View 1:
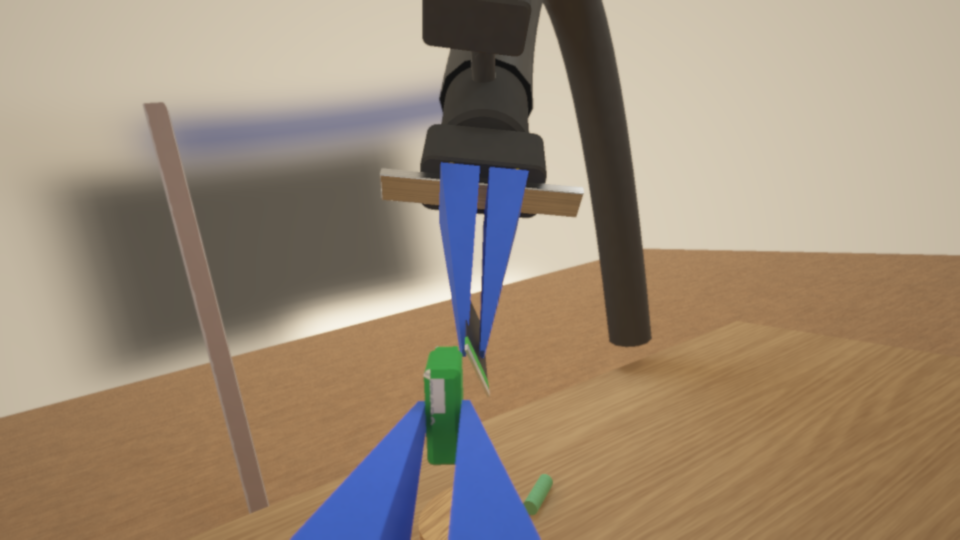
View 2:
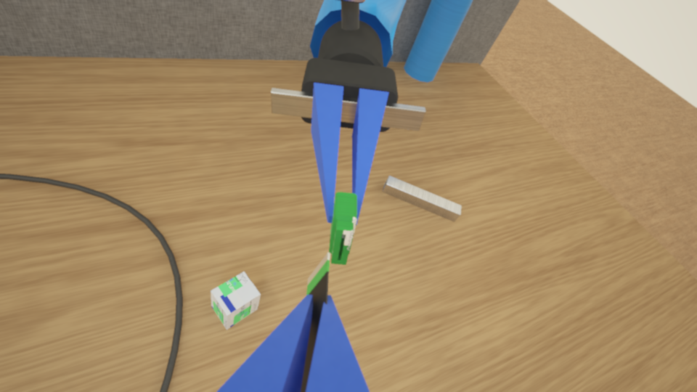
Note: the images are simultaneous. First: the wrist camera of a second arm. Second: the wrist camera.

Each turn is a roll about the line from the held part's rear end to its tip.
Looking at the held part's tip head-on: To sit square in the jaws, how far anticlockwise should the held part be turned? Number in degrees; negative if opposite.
-28
